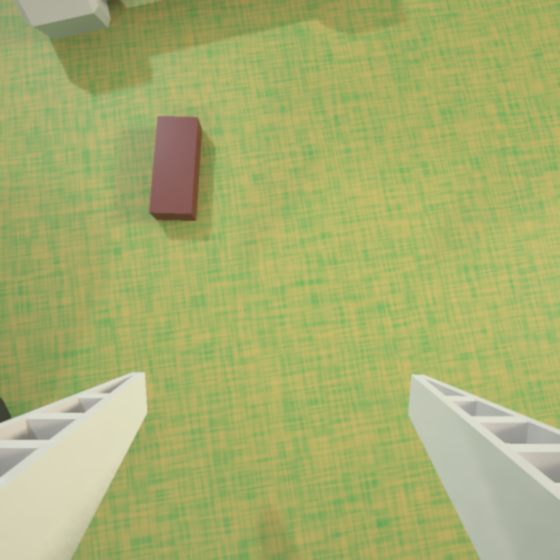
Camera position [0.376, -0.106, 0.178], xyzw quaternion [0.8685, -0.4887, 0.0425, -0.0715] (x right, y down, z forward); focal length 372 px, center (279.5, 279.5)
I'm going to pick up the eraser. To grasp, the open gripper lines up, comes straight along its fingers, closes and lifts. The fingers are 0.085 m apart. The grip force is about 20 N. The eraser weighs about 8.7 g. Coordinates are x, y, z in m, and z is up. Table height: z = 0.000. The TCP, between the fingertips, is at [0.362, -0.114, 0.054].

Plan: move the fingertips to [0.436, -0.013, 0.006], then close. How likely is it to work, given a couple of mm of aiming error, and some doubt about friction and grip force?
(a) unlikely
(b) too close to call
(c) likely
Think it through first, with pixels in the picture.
Open fingertips: [98, 140] and [267, 141]
Their height above the table: 0.006 m
Way in: clear.
The fingers overlap it by 0.008 m from their tips.
Width at the pads: 0.019 m
Once gripped, the pads press on it head-on.
Weight: about 8.7 g
Center of mass: [176, 168]
The pads can hold that.
Answer: c

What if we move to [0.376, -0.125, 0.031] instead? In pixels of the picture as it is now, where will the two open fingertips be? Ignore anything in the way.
[211, 367] and [431, 369]

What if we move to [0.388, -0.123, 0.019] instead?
[227, 337] and [427, 339]

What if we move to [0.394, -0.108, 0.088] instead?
[151, 281] and [496, 284]

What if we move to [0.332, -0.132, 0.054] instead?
[136, 510] and [413, 512]
